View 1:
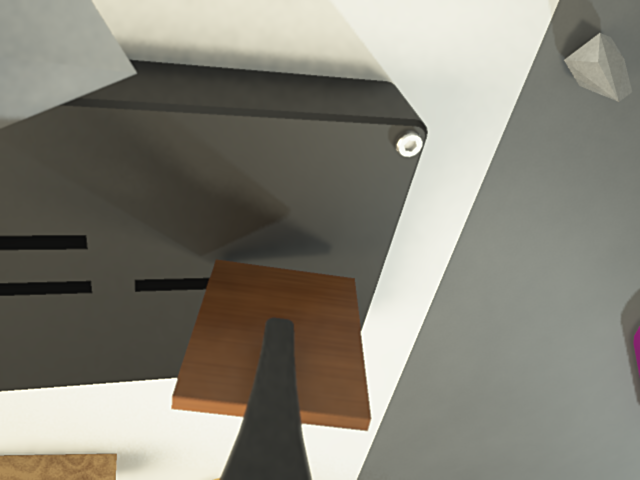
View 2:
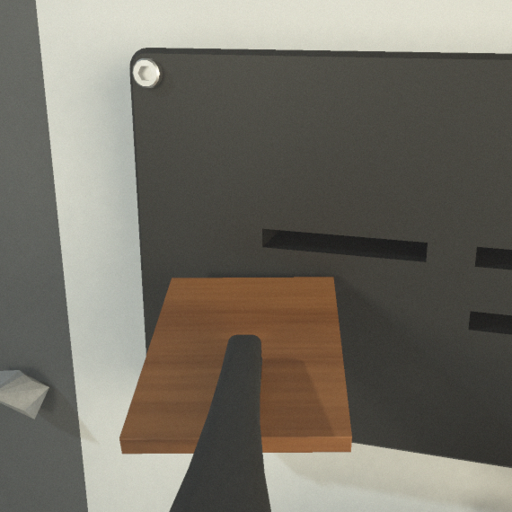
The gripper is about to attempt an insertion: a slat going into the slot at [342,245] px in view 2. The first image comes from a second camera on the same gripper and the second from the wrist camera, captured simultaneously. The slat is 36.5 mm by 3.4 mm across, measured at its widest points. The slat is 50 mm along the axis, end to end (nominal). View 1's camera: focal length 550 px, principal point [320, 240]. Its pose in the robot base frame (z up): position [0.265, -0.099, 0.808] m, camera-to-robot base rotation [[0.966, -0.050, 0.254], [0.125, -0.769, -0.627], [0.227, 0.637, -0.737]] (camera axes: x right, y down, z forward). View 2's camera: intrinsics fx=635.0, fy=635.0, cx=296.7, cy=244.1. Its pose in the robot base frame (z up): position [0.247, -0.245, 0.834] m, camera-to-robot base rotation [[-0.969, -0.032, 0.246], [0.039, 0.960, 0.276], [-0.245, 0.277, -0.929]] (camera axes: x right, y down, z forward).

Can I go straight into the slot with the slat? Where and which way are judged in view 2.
No. Swing the slat's tail end 14.4° left and 11.0° up in the image, pivoting on its leading end. Shift the slat 19.1 mm right and 8.6 mm up in the image. Then slide it straight in.
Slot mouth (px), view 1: [207, 283]
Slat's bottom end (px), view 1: [285, 273]
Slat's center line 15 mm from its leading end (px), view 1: [282, 306]
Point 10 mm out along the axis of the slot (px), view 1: [210, 310]
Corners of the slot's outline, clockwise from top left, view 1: [134, 279], [276, 275], [274, 287], [134, 291]
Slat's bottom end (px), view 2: [253, 283]
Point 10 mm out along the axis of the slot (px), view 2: [333, 258]
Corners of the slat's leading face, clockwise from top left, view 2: [171, 277], [333, 276], [333, 289], [173, 290]
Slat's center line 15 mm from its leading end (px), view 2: [249, 321]
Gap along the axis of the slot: 6.5 mm
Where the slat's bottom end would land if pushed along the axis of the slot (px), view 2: [261, 274]
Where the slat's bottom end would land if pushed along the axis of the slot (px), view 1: [280, 257]
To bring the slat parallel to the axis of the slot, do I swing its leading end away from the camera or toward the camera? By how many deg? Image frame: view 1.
Toward, 14.1°
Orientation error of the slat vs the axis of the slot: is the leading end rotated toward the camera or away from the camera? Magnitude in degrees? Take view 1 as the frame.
Away, 14.1°
